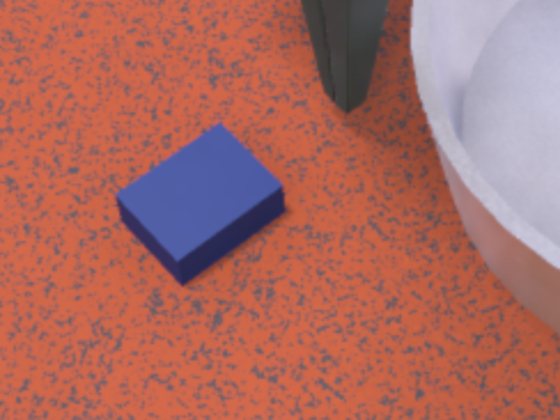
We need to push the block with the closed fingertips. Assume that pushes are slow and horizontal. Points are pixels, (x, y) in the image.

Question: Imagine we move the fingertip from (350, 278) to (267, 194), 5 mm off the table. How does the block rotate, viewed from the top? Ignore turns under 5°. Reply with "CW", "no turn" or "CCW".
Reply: CCW
